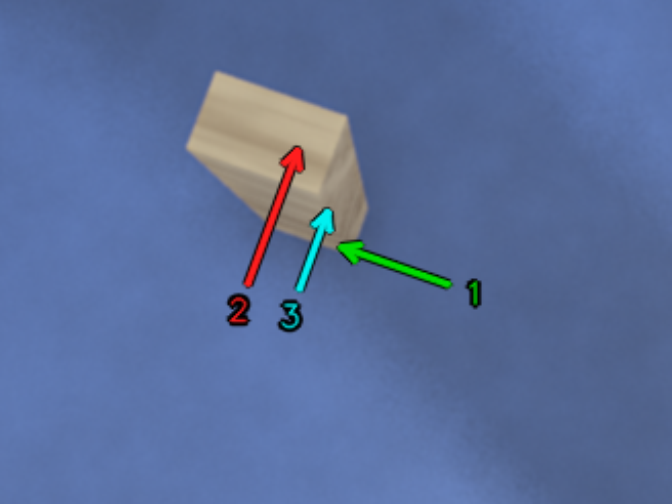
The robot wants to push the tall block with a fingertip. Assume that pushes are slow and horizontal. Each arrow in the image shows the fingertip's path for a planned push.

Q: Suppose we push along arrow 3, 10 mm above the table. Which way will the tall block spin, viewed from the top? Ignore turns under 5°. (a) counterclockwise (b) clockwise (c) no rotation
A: a
